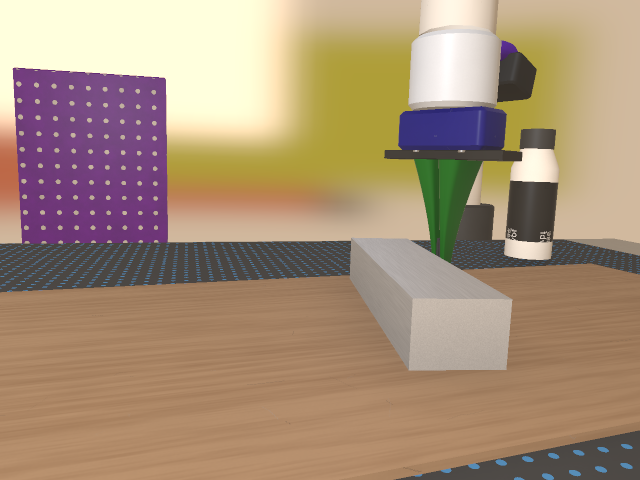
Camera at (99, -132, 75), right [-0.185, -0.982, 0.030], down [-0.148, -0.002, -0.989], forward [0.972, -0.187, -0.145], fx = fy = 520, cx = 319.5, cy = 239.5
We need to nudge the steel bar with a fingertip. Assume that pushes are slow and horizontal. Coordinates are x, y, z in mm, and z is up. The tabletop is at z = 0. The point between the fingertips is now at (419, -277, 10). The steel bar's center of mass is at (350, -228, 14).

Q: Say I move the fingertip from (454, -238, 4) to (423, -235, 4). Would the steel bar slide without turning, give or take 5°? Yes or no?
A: Yes
